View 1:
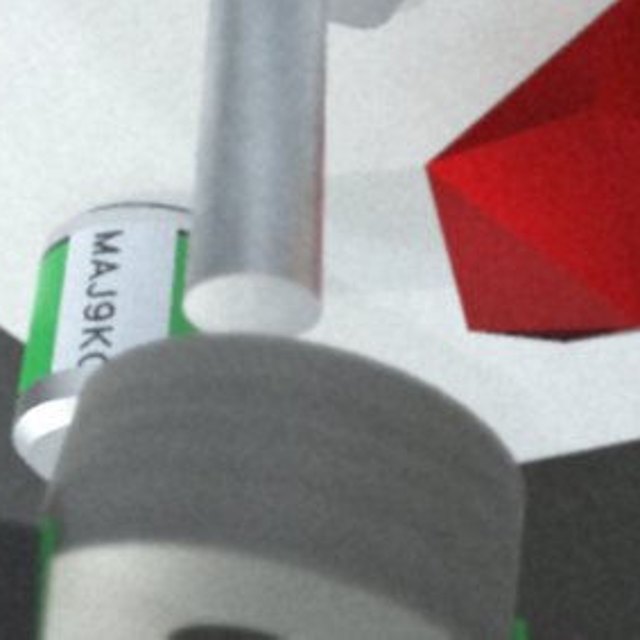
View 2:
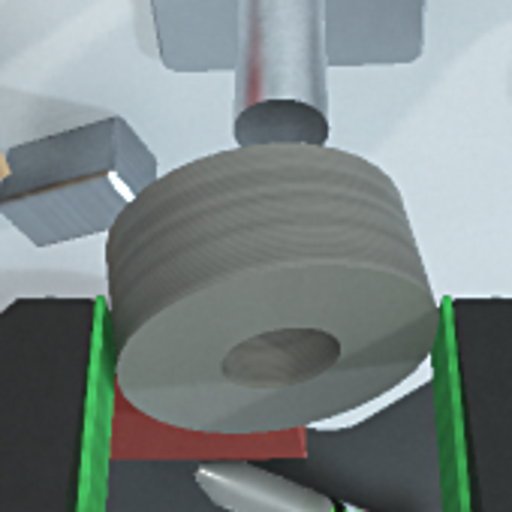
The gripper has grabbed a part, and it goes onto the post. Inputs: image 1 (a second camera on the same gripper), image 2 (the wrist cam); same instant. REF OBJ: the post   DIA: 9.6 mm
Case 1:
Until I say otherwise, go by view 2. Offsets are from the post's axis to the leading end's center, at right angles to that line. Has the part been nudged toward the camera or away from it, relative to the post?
Away from it

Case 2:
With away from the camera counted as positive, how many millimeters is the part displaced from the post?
3 mm

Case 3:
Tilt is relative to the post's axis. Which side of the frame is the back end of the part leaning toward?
Right

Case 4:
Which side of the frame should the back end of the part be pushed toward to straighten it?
Left

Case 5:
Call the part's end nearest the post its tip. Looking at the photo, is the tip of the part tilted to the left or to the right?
To the left.

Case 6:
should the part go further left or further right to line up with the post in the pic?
further right
